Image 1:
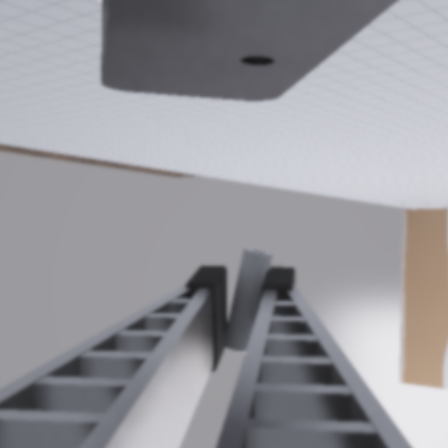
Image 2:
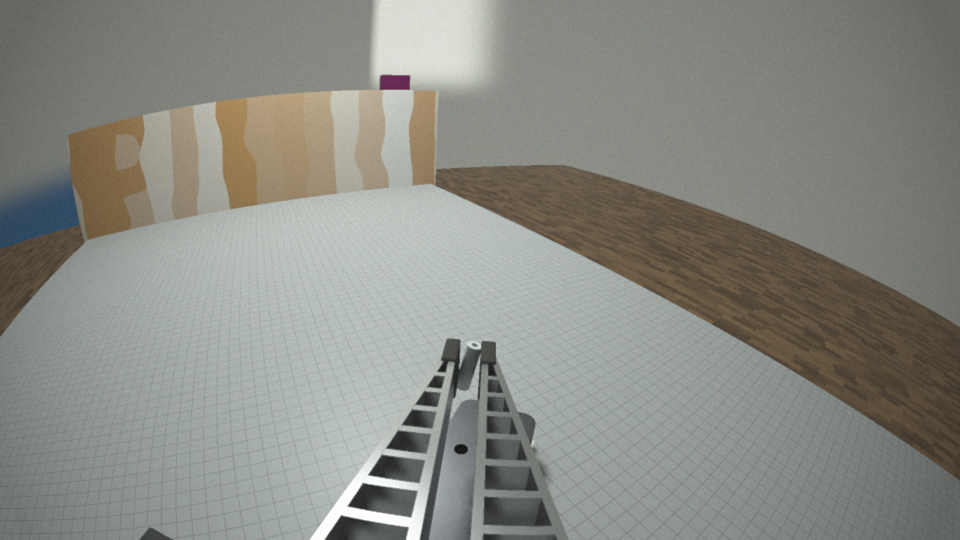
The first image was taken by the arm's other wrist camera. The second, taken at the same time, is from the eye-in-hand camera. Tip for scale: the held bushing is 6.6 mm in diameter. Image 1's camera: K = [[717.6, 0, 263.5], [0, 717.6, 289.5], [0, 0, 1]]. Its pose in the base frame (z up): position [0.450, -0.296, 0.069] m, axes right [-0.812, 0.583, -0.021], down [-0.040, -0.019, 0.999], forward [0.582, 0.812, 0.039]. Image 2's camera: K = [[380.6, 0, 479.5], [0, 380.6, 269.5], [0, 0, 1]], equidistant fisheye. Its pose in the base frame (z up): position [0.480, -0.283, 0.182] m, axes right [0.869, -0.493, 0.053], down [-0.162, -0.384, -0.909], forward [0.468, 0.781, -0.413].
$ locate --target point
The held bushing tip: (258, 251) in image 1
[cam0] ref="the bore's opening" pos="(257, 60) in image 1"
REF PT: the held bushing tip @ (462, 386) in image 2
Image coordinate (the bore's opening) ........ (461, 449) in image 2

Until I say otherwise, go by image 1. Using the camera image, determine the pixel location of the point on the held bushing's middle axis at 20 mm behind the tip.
(239, 339)
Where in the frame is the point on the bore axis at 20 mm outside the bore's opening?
(255, 157)
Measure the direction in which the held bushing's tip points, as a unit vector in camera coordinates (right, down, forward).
[0.21, -0.96, -0.17]
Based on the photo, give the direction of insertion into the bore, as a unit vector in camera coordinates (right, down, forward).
[0.02, -1.00, -0.04]
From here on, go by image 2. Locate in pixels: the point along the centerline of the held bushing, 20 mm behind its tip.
(473, 349)
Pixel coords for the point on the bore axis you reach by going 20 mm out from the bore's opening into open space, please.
(461, 423)
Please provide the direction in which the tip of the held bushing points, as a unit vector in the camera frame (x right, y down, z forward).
[-0.26, 0.92, 0.30]
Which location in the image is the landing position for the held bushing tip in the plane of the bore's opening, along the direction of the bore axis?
(460, 441)
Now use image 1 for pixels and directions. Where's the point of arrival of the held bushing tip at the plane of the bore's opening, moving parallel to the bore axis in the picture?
(262, 67)
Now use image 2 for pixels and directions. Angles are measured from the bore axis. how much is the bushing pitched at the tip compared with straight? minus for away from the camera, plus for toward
+6°
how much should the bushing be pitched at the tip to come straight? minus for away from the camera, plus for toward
-6°
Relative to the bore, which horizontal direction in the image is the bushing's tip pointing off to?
Left
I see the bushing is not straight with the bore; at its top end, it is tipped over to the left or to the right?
It is tipped to the right.
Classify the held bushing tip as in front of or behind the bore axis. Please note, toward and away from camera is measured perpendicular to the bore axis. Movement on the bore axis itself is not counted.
behind
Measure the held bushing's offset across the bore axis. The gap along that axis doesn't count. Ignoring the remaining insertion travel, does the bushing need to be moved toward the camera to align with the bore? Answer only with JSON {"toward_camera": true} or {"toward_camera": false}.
{"toward_camera": true}
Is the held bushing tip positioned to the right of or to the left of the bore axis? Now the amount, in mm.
left, 0.4 mm
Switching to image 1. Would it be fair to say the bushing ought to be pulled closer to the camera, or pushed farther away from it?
pulled
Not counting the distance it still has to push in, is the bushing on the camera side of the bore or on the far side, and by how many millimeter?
On the far side, 4.8 mm.
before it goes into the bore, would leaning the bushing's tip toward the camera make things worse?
yes
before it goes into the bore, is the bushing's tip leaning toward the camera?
yes
